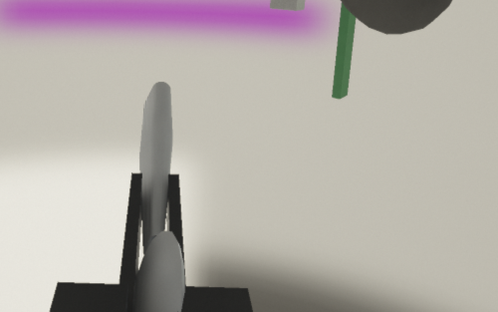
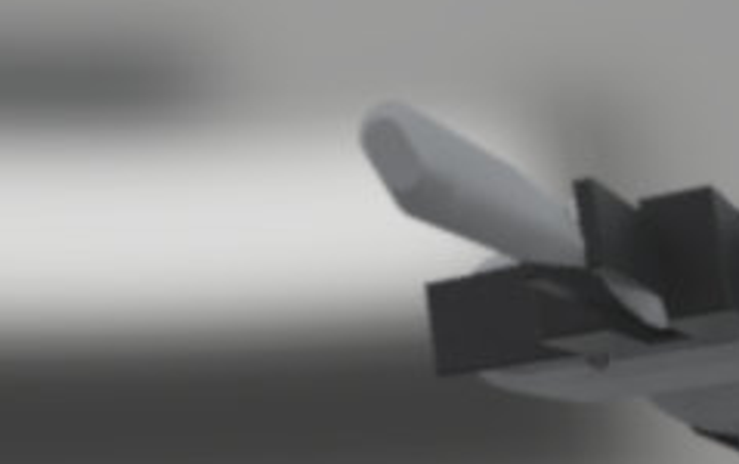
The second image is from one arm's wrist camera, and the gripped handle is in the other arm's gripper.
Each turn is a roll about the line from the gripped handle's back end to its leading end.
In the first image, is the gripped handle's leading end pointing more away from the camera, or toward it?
away
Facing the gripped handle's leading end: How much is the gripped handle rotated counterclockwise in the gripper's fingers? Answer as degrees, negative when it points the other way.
23
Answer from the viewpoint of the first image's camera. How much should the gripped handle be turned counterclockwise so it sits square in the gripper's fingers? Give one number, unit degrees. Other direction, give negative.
23
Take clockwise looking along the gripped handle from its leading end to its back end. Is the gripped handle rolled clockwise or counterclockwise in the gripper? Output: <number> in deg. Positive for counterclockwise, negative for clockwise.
23
